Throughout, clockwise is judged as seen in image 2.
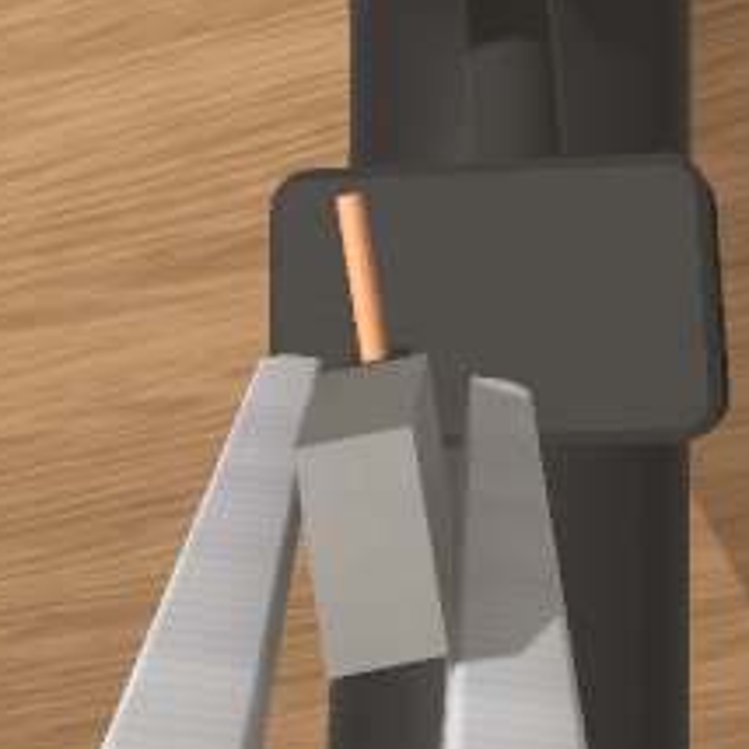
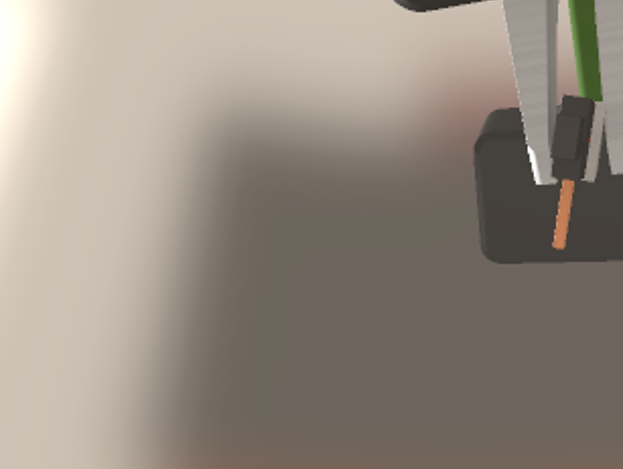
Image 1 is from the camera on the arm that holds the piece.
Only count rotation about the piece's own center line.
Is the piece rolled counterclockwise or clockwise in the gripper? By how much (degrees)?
16.9° clockwise
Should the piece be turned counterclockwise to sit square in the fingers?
Yes
